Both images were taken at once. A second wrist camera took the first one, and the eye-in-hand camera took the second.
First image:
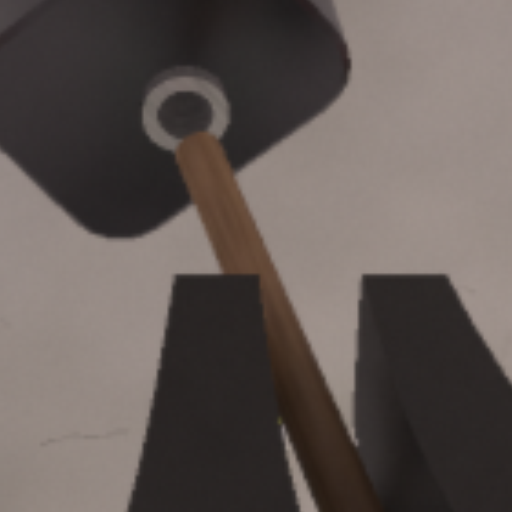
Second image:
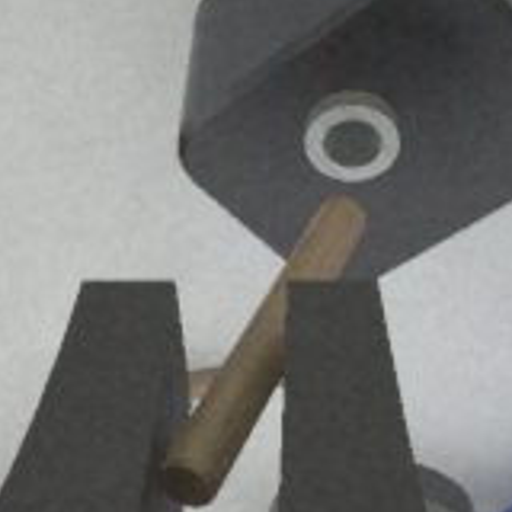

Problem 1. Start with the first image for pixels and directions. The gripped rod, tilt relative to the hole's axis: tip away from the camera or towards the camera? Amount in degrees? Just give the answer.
towards, 14°
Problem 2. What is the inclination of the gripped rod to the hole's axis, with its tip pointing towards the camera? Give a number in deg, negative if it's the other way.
14
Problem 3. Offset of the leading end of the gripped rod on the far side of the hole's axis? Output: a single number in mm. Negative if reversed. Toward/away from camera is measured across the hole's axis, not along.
-2
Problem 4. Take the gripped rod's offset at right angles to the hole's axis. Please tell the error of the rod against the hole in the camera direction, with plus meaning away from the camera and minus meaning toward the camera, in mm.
-2 mm
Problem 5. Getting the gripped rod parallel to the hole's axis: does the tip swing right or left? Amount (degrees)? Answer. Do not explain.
right, 15°
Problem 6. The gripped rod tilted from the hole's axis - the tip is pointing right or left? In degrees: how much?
left, 15°
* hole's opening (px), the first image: [185, 115]
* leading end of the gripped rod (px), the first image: [195, 146]
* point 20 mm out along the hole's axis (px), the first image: [191, 238]
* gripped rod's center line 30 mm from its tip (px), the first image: [316, 429]
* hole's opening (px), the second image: [352, 144]
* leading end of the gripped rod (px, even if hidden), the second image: [343, 215]
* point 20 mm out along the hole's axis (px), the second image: [352, 296]
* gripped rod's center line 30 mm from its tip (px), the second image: [231, 407]
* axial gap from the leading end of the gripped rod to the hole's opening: 8 mm
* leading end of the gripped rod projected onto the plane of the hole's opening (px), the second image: [343, 157]
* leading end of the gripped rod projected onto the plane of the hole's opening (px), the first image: [193, 101]
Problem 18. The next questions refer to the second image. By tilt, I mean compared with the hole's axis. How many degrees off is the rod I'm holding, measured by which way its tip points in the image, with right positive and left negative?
15°
